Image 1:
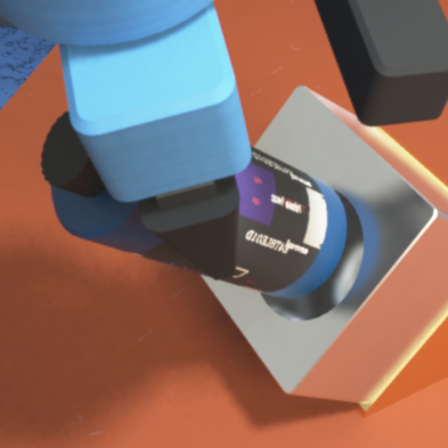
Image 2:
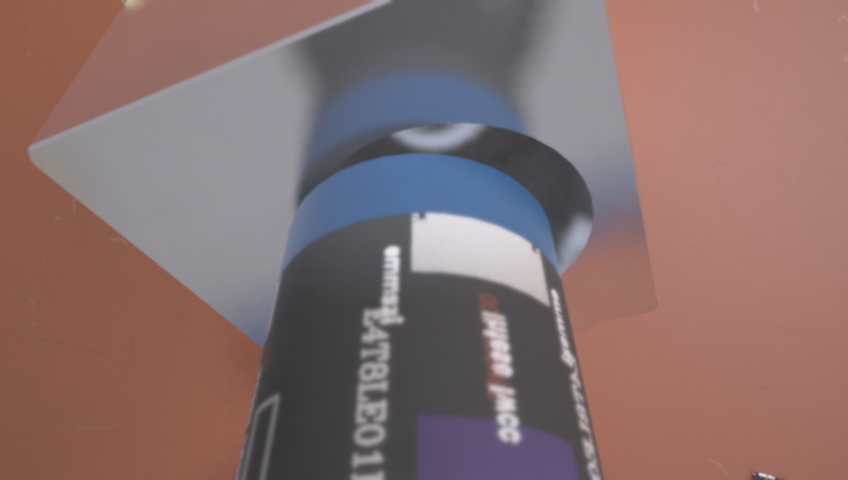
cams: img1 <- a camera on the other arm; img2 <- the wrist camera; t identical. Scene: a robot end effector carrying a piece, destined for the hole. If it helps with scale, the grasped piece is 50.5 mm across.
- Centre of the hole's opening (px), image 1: (306, 252)
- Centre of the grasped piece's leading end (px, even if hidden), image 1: (297, 238)
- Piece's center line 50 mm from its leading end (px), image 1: (215, 205)
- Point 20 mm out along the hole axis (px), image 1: (274, 242)
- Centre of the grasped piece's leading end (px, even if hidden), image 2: (420, 247)
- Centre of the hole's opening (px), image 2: (450, 235)
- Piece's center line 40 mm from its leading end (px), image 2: (420, 448)
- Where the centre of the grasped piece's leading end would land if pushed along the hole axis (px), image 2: (419, 236)
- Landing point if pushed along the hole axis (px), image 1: (302, 240)

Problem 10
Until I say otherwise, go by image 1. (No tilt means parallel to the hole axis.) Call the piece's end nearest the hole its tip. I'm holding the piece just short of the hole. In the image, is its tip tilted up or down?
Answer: Down

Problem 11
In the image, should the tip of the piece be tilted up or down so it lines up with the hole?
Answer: up

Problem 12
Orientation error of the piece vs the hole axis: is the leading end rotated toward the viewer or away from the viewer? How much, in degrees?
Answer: Away, 1 deg

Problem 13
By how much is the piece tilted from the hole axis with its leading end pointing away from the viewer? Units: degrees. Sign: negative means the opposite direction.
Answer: 1

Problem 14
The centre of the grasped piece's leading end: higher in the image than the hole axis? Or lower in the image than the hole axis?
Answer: Higher

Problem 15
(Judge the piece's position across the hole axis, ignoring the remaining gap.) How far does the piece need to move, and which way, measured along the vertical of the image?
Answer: 4.3 mm toward the bottom

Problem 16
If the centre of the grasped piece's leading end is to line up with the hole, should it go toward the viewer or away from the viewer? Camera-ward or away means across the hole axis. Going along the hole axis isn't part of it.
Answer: Toward

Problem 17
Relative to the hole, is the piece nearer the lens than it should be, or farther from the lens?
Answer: Farther

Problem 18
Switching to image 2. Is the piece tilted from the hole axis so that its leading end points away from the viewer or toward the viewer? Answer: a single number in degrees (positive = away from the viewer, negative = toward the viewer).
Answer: 2

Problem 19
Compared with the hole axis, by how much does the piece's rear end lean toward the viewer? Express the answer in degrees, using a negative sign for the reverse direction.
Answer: 2

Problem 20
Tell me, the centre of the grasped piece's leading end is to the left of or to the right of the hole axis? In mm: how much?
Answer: Left, 6.1 mm

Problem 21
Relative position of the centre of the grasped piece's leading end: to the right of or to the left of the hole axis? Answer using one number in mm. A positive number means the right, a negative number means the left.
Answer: -6.1

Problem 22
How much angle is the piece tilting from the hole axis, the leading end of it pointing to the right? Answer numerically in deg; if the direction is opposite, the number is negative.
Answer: 0
